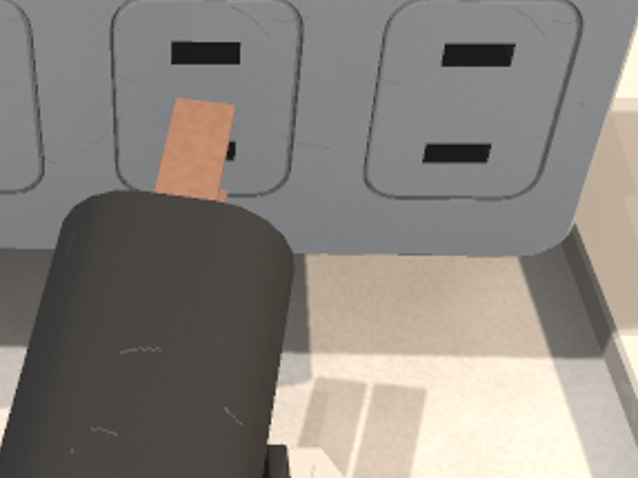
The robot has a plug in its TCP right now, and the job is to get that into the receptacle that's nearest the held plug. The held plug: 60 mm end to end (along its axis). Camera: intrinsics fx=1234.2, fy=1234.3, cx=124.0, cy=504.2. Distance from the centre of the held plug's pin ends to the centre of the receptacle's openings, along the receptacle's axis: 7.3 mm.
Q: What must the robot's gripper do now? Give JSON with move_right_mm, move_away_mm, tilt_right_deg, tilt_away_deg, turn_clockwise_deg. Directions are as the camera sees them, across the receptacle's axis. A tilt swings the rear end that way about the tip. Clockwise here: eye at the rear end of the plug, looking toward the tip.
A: {"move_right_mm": 0.0, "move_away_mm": -0.8, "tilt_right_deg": 8, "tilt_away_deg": -9, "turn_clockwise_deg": -2}
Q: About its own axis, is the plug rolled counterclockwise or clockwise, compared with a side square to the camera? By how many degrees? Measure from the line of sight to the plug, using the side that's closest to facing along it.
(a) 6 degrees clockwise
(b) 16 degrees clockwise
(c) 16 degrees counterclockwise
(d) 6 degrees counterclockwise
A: d
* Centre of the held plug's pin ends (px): [203, 148]
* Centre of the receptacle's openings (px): [204, 103]
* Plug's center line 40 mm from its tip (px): [138, 449]
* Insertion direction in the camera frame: [0.06, -0.78, 0.62]
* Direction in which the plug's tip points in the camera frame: [0.18, -0.86, 0.47]
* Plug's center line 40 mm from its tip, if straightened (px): [195, 412]
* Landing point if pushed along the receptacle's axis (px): [204, 109]
